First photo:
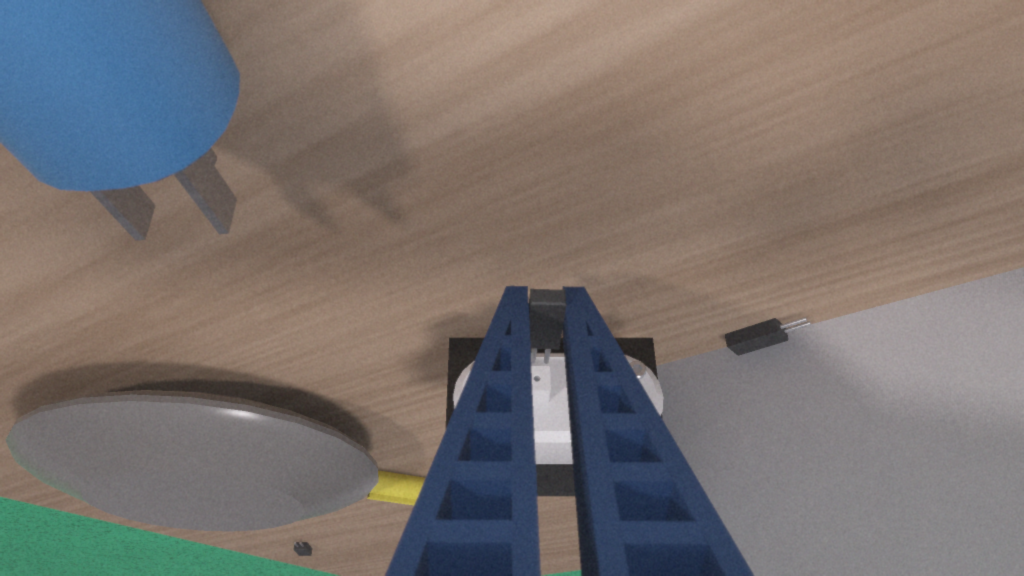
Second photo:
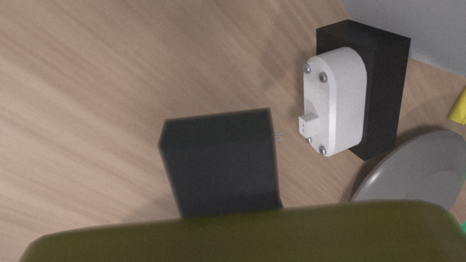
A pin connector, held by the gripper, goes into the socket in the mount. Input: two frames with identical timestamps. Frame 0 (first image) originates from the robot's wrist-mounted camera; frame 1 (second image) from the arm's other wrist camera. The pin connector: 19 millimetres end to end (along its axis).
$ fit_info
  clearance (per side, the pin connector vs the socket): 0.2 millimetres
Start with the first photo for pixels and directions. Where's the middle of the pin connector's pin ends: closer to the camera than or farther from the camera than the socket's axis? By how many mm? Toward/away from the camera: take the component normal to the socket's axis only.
closer, 1.5 mm
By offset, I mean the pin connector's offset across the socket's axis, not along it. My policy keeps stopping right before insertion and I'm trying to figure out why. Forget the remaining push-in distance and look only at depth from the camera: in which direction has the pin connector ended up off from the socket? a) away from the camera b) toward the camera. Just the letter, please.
b
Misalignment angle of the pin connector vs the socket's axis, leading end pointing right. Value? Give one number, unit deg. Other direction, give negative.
-1
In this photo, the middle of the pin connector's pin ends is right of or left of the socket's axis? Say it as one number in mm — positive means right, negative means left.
1.4
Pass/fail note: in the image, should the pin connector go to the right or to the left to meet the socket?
To the left
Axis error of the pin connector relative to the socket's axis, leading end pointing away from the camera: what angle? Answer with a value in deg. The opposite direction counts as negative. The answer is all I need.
-10
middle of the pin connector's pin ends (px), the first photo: (539, 361)
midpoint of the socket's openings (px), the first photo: (530, 378)
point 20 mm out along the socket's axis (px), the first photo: (534, 331)
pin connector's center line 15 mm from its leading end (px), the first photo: (546, 311)
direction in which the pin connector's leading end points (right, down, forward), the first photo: [-0.05, 0.66, 0.75]
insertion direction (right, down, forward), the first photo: [-0.01, 0.52, 0.85]
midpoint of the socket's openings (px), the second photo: (302, 127)
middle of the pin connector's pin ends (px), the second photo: (281, 135)
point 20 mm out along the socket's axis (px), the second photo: (259, 144)
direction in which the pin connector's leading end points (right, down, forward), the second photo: [0.96, -0.22, 0.15]
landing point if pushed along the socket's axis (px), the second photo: (304, 126)
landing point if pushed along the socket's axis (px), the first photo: (537, 385)
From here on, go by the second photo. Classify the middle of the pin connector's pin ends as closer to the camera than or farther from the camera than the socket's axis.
closer
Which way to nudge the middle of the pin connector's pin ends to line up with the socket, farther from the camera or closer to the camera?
farther
